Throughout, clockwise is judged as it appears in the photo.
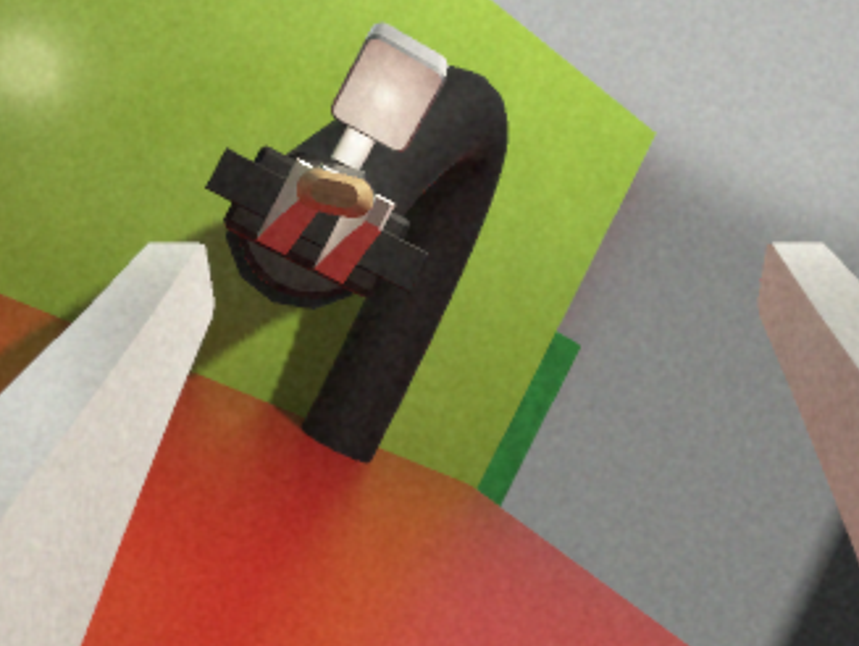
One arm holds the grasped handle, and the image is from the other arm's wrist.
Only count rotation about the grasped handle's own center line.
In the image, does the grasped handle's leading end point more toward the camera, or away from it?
Toward
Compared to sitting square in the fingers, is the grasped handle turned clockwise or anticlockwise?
Anticlockwise
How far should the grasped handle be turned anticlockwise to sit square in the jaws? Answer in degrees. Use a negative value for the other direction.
-16
